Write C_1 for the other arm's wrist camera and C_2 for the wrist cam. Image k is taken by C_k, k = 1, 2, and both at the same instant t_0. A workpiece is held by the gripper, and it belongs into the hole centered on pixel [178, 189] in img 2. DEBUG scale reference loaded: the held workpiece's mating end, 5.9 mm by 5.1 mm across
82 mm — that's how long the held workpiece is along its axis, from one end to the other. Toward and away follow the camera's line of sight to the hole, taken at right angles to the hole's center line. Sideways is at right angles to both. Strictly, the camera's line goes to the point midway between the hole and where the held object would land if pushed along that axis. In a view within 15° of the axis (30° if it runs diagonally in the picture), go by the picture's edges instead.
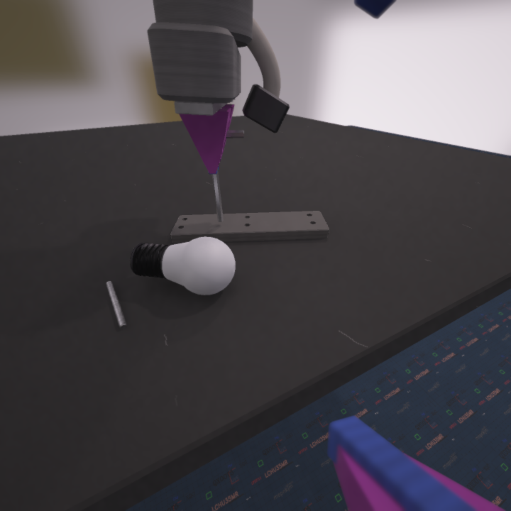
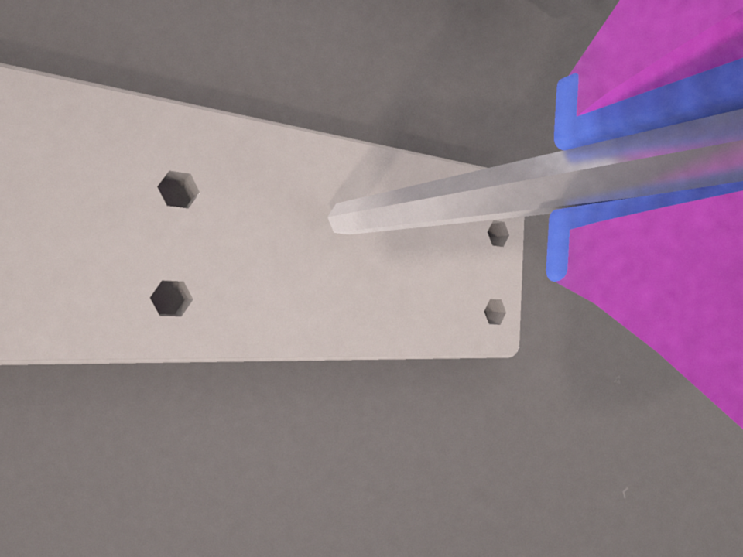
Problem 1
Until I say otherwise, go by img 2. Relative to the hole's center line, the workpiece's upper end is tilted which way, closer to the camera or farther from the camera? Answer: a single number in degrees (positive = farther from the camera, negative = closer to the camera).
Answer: -1

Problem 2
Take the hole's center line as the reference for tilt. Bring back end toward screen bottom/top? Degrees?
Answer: Toward screen top, 2°

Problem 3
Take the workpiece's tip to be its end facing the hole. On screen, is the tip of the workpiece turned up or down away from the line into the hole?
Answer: up

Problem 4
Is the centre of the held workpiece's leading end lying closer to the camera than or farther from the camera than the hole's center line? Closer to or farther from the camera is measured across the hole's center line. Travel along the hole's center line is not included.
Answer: farther

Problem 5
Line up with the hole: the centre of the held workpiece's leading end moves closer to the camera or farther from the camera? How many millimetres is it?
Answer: closer, 22.3 mm

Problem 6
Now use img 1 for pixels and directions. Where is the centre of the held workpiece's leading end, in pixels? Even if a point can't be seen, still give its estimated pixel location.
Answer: (220,221)

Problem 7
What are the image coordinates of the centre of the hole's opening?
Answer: (247,224)

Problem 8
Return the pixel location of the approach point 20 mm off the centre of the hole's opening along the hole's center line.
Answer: (246,206)

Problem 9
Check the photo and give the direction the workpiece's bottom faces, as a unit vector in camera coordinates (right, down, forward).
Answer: [0.02, 0.83, 0.56]

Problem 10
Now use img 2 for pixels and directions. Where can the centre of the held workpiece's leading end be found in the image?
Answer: (341,219)

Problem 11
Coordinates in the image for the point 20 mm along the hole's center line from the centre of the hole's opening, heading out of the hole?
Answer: (204,164)

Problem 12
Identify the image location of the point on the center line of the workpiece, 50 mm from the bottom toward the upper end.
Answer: (574,180)

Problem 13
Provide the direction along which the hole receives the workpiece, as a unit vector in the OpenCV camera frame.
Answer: [-0.48, 0.01, 0.88]

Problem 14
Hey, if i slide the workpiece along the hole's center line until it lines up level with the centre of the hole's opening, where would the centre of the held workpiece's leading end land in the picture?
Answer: (332,221)

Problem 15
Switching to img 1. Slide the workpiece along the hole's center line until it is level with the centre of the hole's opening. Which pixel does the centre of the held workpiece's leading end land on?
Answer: (221,224)
